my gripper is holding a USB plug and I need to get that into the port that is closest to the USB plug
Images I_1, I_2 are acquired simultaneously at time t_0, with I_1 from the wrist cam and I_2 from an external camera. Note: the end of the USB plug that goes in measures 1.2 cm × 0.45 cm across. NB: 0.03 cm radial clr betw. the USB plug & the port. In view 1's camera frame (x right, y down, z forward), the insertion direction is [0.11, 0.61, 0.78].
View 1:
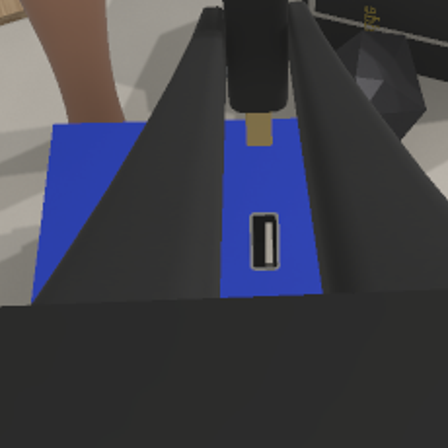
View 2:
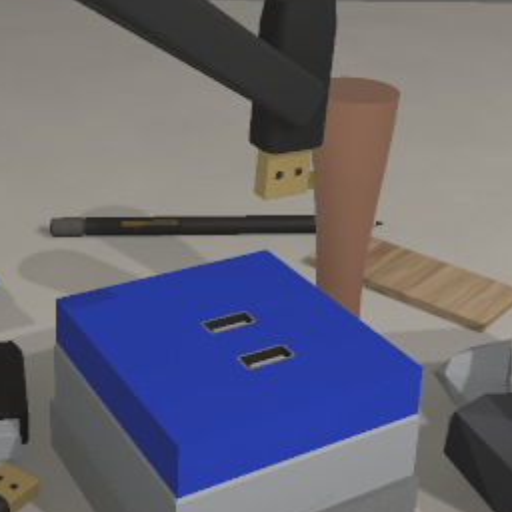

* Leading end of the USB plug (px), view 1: (258, 119)
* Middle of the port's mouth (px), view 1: (264, 240)
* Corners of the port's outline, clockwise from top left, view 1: (252, 215), (276, 214), (277, 267), (252, 267)
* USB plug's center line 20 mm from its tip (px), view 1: (256, 47)
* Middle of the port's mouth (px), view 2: (266, 356)
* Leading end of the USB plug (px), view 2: (280, 193)
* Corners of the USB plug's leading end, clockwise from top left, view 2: (253, 193), (295, 185), (307, 192), (264, 200)
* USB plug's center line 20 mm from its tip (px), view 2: (289, 110)
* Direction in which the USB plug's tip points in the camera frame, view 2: [-0.08, 0.95, 0.32]
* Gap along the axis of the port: 42.8 mm
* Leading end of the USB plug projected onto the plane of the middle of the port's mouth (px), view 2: (270, 355)
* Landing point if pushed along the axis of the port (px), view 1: (265, 235)

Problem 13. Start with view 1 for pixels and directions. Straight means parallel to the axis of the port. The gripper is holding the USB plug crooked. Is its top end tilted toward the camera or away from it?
away

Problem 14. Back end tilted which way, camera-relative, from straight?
Away from the camera.

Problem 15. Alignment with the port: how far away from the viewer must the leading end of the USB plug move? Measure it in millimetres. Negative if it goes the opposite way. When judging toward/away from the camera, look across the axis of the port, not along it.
-1.2

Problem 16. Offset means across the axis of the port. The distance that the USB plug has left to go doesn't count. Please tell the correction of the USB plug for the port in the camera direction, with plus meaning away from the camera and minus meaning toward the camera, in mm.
-1.2 mm

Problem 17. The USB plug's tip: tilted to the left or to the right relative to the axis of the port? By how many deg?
Left, 1 degree

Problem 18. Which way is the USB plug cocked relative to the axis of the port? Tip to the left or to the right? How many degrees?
Left, 1 degree

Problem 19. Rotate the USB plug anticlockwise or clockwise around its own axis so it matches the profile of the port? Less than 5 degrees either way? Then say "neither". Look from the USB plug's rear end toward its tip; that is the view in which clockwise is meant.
neither

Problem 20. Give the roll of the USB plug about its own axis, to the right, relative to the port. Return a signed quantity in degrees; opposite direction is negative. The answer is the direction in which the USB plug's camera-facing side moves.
2

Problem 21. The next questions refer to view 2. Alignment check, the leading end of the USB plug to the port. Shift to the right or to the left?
Left
